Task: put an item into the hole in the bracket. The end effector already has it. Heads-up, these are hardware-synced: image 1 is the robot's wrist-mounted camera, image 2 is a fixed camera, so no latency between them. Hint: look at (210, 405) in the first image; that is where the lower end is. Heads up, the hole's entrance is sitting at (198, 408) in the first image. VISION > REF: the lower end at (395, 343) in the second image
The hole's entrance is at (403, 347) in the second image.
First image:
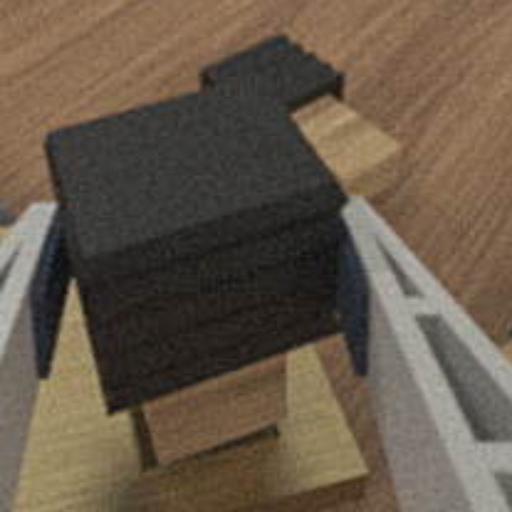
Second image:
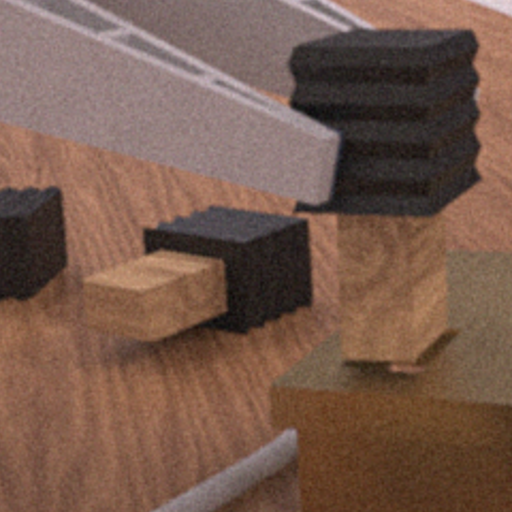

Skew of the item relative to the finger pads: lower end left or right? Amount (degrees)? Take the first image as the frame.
Right, 3°
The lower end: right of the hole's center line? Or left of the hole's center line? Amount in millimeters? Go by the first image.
Right, 1.9 mm
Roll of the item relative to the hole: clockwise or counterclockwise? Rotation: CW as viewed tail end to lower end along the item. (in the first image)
Counterclockwise
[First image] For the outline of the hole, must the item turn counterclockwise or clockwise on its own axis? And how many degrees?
Clockwise, 4°
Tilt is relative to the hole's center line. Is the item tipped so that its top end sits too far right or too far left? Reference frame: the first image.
left
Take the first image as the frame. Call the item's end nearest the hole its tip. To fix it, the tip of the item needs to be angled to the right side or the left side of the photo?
It needs to be angled to the left side.
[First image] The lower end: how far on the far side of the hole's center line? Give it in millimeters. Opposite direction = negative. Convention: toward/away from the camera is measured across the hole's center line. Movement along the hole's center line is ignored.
-0.1
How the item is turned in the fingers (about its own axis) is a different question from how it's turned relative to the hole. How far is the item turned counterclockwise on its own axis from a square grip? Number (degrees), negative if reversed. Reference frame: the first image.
+18
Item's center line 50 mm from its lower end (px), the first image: (186, 174)
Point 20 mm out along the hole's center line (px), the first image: (195, 328)
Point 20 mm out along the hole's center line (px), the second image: (398, 237)
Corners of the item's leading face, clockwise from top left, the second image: (344, 358), (380, 326), (444, 329), (413, 362)
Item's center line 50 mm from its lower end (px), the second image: (388, 57)
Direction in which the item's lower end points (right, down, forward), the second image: [0.01, 0.99, 0.14]
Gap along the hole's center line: 1.3 mm
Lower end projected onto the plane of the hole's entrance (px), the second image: (396, 350)
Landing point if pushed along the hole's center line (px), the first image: (210, 409)
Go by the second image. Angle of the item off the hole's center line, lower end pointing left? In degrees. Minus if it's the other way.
+1
